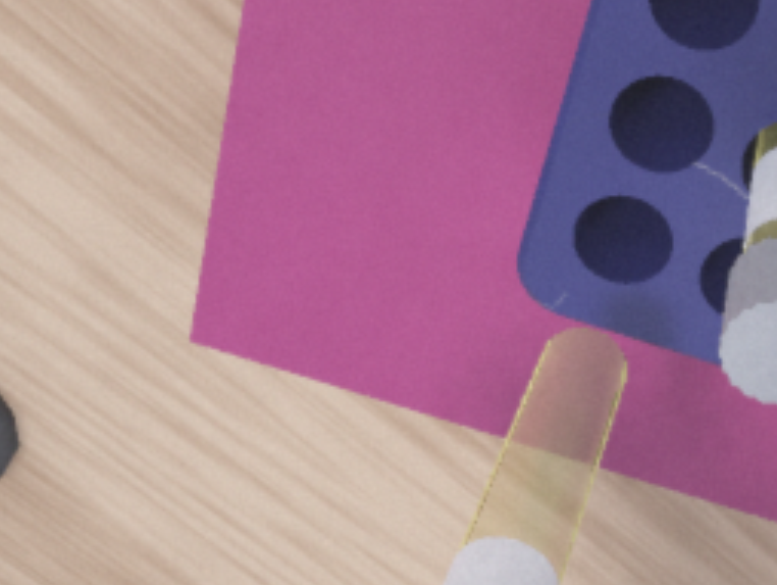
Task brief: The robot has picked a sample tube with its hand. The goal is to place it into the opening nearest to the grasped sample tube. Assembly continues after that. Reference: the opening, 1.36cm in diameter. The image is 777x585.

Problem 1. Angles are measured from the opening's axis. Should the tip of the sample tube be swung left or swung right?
It should be swung left.
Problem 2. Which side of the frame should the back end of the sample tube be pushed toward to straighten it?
Right
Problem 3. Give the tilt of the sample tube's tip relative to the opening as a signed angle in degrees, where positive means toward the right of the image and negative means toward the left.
+2.6°
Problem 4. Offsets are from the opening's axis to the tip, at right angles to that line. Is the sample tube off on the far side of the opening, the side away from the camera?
Yes
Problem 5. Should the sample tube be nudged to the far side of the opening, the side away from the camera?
No
